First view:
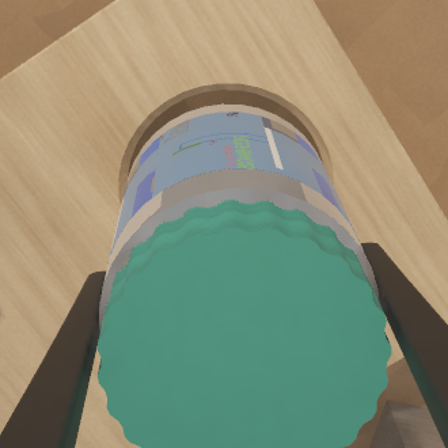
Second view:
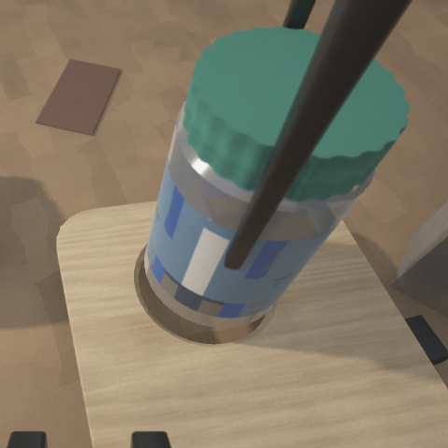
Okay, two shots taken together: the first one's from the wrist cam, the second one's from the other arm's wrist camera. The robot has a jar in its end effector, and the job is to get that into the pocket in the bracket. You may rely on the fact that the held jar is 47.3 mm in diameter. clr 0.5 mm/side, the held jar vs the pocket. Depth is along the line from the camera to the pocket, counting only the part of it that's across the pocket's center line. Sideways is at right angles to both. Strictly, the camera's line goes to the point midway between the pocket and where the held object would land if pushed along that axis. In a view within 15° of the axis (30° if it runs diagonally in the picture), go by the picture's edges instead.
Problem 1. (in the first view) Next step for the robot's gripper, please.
It's lined up and straight, so guide it straight in.
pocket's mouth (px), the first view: (226, 189)
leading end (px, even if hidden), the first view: (227, 200)
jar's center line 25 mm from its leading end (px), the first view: (232, 243)
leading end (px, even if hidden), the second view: (210, 269)
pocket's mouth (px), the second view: (205, 281)
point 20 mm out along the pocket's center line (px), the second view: (220, 249)
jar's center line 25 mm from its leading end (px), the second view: (232, 224)
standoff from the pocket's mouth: 8 mm
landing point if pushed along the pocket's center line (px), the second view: (205, 281)
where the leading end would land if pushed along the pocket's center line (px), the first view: (226, 189)
